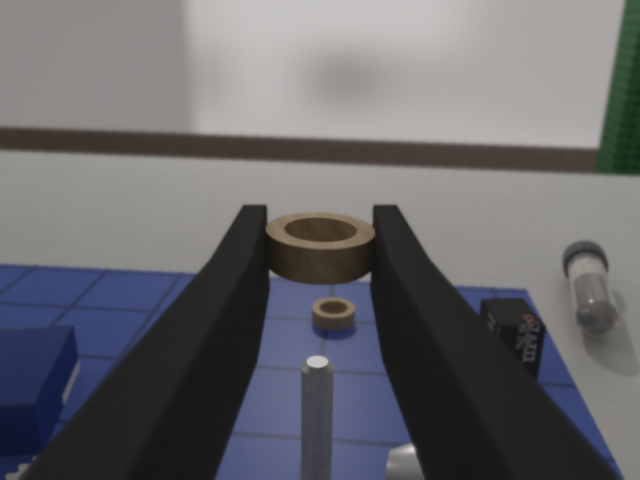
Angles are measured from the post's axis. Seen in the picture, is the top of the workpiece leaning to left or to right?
right
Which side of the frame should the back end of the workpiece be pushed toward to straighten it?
Left
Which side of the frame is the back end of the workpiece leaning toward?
Right
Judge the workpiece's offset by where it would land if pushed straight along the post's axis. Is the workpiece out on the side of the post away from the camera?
No
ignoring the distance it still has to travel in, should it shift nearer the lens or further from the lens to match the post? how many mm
further from the lens, 1.5 mm
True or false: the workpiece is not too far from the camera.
True
